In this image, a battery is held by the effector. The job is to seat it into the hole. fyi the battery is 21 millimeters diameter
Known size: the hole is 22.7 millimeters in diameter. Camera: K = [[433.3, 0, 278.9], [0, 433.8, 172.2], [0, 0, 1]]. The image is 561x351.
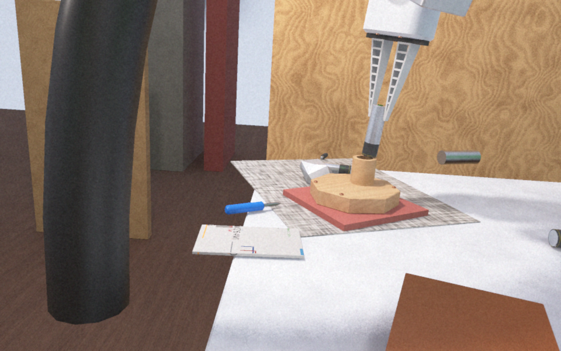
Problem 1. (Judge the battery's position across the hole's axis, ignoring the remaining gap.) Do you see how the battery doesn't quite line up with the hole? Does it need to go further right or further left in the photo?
It needs to go further left.
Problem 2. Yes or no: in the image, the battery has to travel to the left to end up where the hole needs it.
Yes
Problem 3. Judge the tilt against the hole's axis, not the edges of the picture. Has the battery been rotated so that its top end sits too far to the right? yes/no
yes
